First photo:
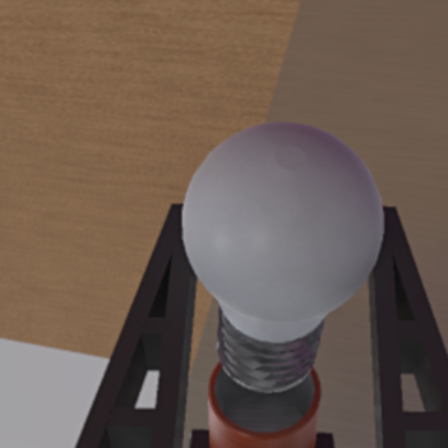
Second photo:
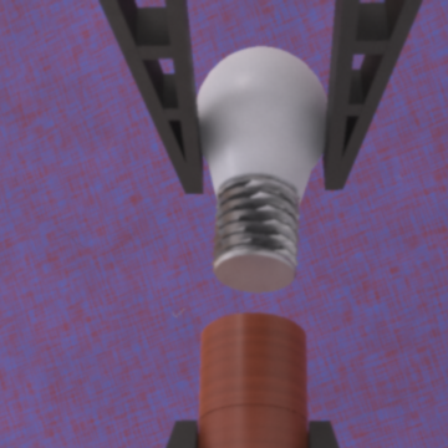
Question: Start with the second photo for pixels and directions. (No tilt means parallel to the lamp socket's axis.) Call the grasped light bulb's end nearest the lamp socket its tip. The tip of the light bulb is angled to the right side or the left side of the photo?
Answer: It is angled to the left side.
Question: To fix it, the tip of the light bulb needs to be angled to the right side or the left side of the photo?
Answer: It needs to be angled to the right side.
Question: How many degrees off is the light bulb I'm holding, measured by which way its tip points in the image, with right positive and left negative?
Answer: -2°
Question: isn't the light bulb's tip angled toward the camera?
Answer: no
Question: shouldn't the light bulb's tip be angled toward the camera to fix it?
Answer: yes
